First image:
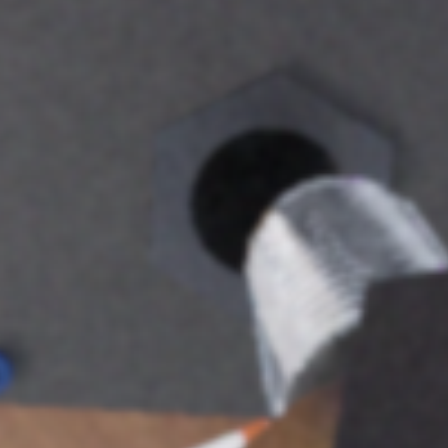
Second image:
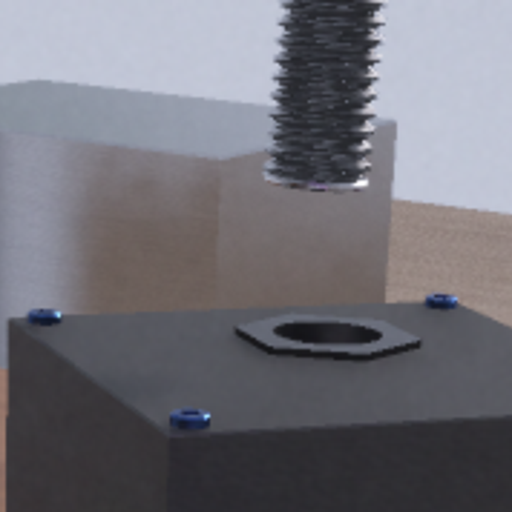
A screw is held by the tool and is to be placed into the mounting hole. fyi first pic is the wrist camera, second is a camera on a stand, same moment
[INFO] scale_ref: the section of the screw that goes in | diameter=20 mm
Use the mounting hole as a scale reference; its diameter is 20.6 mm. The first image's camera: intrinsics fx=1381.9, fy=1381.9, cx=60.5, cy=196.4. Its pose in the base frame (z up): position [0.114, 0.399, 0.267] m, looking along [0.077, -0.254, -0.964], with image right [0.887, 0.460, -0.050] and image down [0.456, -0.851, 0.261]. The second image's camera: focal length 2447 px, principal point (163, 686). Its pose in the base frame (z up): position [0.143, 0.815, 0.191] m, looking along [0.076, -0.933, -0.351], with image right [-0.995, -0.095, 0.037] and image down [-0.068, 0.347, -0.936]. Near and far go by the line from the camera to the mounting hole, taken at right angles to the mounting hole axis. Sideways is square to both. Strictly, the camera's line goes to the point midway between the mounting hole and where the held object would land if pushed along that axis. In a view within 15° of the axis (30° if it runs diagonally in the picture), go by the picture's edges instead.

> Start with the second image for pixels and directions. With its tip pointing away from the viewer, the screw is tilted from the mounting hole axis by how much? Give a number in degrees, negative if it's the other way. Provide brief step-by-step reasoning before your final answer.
If it were straight, the screw would be seen about 81° from end-on
It's seen about 81° from end-on
Its rear end leans 81 - 81 = 0°
So: 0

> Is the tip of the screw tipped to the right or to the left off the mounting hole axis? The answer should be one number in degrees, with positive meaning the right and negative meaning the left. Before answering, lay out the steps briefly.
Tip at (315, 183)
30 mm back along its center line: (332, 13)
If it were straight, that would be at (325, 12)
The difference has a component of 6.9 px to the right
At about 5.68 px/mm, that's 6.9 / 5.68 = 1.2 mm
Its rear end leans asin(1.2 / 30) = 2° that way, so its tip points to the left
So: -2

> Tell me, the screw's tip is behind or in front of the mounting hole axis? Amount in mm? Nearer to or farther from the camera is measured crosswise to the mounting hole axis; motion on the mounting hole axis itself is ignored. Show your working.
The second image: tip at (315, 183), mounting hole at (327, 333)
The first image: tip at (339, 261), mounting hole at (268, 204)
Let g be the gap along the axis, d the offset away from the second image's camera, and s the offset to the right in the second image
s ≈ -3.9 mm
In the second image it looks 26.8 mm out along the axis: 0.98 g + 0.21 d = 26.8
In the first image it looks 5.1 mm across the axis (right is positive): -0.73 d - 0.68 s = 5.1
Solving: g = 28.1 mm, d = -3.4 mm
So: in front, 3.4 mm

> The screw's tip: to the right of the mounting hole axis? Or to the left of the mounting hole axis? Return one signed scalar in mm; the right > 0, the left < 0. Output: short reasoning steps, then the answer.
Tip at (315, 183), mounting hole at (327, 333)
Gap along the axis ≈ 28.1 mm
Pushed straight in, it lands at (306, 335)
Its miss has a component of 21.0 px to the left
Scale that way ≈ 5.41 px/mm
Offset = 21.0 / 5.41 = 3.9 mm
So: -3.9
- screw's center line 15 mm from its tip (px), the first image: (356, 304)
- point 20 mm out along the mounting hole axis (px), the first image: (285, 250)
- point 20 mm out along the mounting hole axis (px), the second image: (334, 225)
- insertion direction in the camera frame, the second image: [-0.04, 0.94, 0.35]
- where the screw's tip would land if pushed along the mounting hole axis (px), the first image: (307, 194)
